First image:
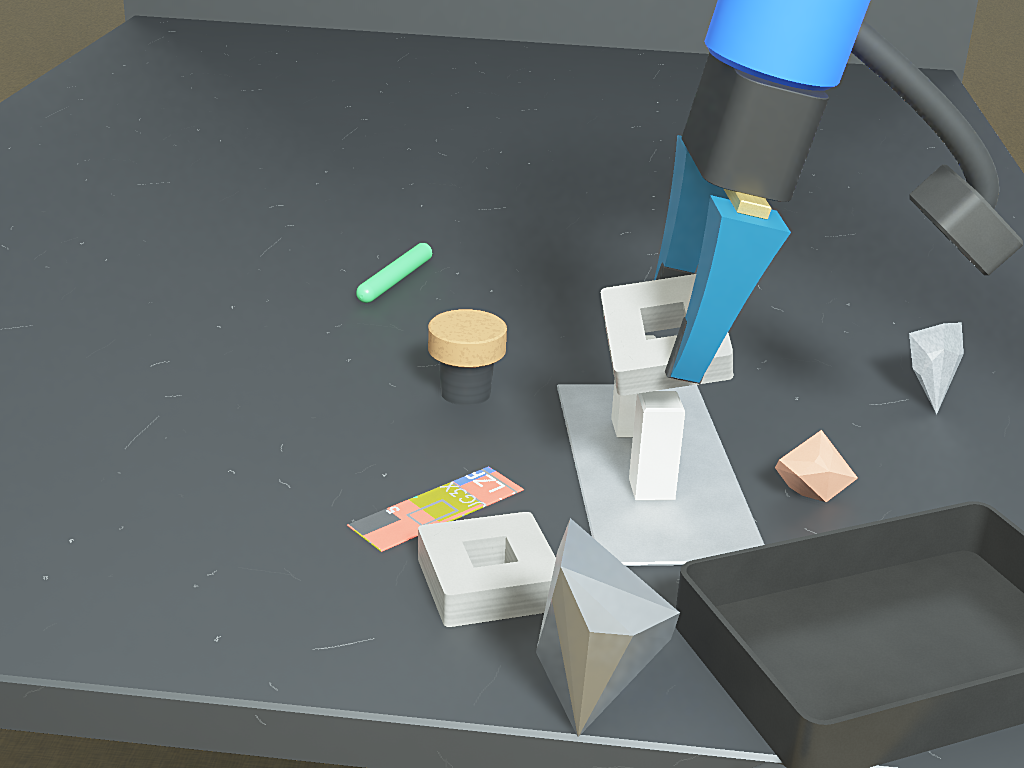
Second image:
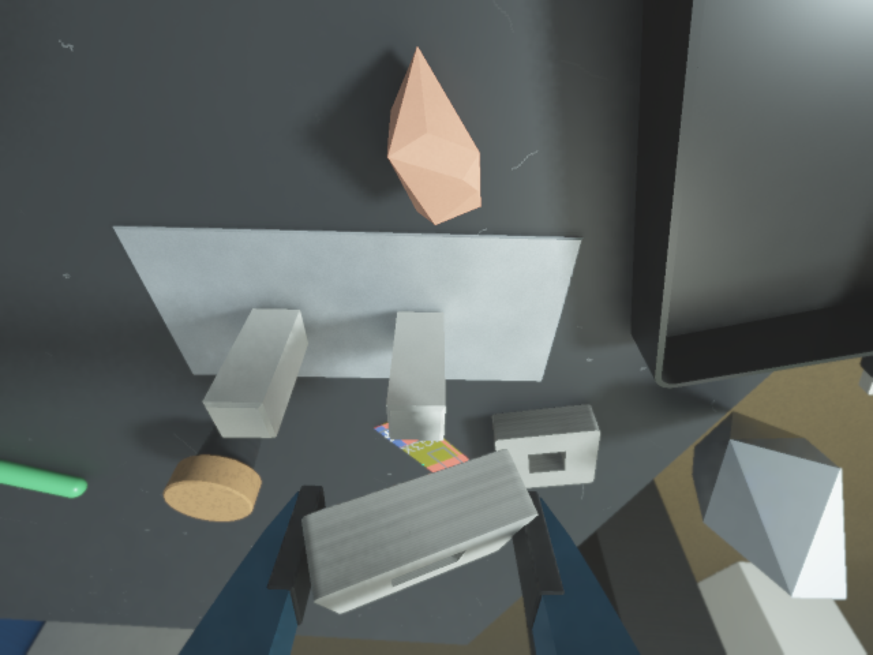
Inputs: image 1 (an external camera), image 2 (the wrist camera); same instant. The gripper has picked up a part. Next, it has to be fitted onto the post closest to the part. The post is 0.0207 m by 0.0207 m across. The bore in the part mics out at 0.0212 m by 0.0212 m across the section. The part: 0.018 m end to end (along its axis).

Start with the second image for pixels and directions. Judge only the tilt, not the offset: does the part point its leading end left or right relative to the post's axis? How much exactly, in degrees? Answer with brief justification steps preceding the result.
Leading end at (409, 507)
10 mm back along its center line: (419, 541)
If it were straight, that would be at (407, 541)
The difference has a component of 11.9 px right
At about 3.41 px/mm, that's 11.9 / 3.41 = 3.5 mm
Its rear end leans asin(3.5 / 10) = 20° that way, so its leading end points left
=> Left, 20°

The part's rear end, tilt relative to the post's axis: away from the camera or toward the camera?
Away

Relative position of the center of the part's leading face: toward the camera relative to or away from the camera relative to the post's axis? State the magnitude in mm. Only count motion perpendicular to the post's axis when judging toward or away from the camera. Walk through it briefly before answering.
The second image: leading end at (409, 507), post at (415, 426)
The first image: leading end at (666, 345), post at (661, 399)
Let g be the gap along the axis, d the offset away from the second image's camera, and s the offset to the right in the second image
s ≈ -0.8 mm
In the second image it looks 24.3 mm out along the axis: 0.82 g + 0.57 d = 24.3
In the first image it looks 0.1 mm across the axis (right is positive): -0.98 d + 0.18 s = 0.1
Solving: g = 29.8 mm, d = -0.2 mm
=> Toward, 0.2 mm
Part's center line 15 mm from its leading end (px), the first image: (665, 324)
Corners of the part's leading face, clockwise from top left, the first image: (603, 313), (713, 296), (734, 379), (617, 396)
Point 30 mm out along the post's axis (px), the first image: (666, 345)
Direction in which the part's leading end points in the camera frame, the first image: [0.14, 0.65, 0.75]
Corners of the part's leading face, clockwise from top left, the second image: (299, 516), (510, 446), (477, 501), (329, 554)
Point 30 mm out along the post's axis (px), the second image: (411, 508)
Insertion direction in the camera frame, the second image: [0.00, -0.66, 0.75]
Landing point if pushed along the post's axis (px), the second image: (413, 425)
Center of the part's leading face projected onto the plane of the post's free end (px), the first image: (661, 398)
